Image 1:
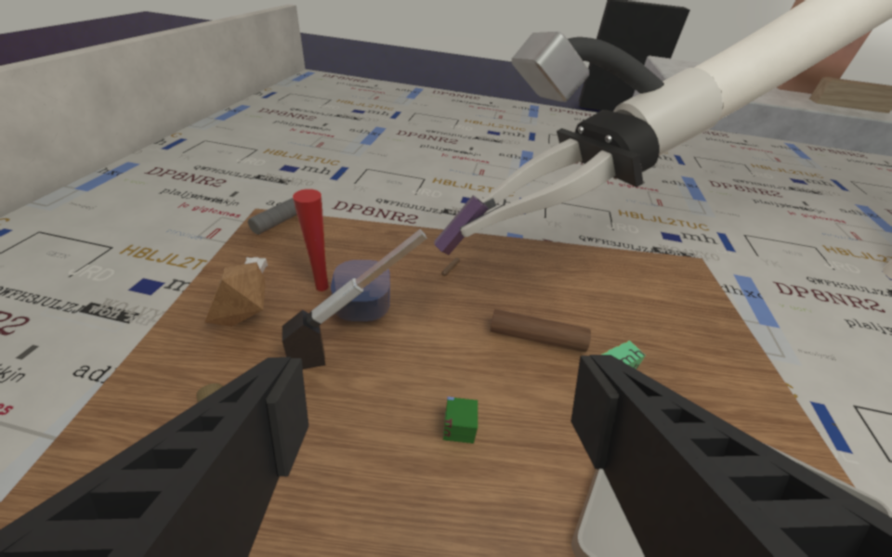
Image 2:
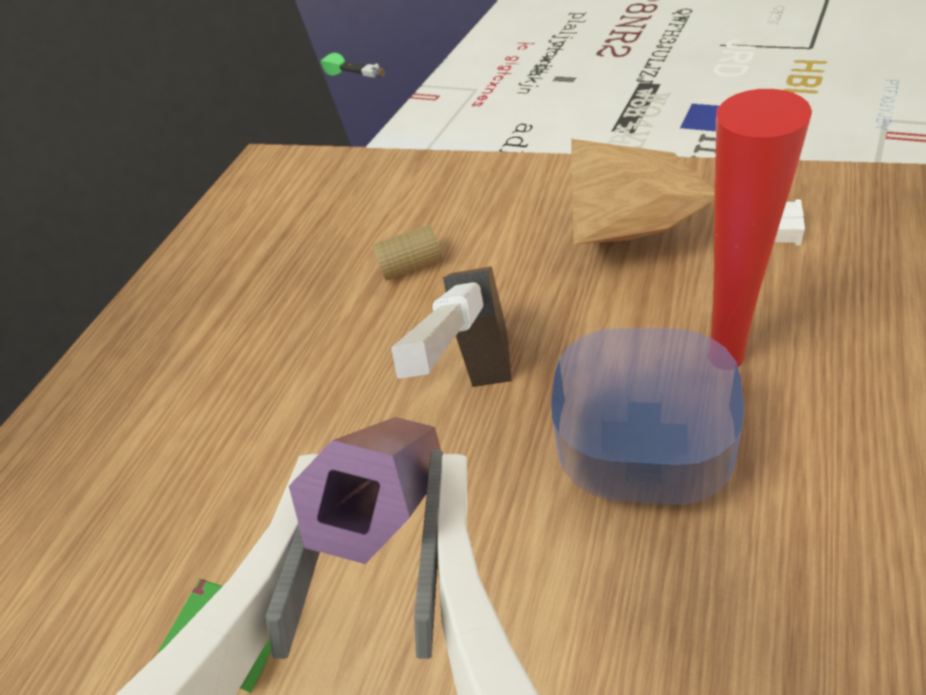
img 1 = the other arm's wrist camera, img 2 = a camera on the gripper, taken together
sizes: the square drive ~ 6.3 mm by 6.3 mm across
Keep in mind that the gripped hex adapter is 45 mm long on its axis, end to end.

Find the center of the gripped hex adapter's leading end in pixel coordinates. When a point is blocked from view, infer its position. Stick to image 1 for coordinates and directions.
(441, 248)
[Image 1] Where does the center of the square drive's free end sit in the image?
(423, 234)
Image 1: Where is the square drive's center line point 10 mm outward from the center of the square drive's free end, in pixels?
(434, 225)
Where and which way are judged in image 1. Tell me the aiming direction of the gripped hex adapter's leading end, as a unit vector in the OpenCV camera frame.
[-0.63, 0.72, 0.30]
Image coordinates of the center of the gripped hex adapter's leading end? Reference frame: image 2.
(406, 456)
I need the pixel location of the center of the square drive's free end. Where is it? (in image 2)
(410, 360)
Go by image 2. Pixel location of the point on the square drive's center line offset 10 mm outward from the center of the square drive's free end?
(399, 371)
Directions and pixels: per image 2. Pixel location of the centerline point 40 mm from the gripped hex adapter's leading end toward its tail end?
(357, 495)
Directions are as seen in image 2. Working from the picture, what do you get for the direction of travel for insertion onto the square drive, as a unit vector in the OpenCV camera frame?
[0.10, -0.17, 0.98]
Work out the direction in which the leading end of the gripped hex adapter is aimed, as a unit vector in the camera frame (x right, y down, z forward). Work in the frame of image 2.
[0.06, 0.05, 1.00]
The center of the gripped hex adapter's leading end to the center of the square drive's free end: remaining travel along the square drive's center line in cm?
0.27 cm
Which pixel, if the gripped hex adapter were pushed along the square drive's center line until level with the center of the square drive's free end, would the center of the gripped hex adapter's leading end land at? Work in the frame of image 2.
(409, 451)
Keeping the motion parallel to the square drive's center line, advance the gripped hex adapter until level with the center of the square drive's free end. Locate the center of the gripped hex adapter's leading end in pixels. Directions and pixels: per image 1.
(438, 250)
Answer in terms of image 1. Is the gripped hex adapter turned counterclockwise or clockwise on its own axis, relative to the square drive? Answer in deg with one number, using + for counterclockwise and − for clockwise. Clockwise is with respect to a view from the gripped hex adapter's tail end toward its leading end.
-23
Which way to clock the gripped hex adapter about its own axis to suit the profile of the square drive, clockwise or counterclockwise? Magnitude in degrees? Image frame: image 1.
Counterclockwise, 23°
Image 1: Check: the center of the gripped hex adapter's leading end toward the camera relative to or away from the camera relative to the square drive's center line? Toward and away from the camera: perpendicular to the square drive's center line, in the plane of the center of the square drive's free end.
Away
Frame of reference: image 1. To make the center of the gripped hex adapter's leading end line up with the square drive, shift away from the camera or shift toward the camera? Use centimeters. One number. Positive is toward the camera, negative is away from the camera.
0.80
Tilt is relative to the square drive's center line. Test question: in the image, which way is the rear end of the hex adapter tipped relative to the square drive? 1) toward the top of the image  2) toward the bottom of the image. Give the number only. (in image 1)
1
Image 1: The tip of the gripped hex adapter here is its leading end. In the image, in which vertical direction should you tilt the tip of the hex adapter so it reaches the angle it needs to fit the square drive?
Up
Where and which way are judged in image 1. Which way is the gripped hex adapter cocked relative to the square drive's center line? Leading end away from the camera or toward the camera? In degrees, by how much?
Away, 5°
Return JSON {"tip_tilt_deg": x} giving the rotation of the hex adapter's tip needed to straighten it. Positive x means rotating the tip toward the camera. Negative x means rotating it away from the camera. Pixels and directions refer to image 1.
{"tip_tilt_deg": 5}
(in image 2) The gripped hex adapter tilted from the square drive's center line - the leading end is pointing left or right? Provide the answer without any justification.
Left
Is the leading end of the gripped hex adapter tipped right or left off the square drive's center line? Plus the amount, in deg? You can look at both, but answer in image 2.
Left, 2°
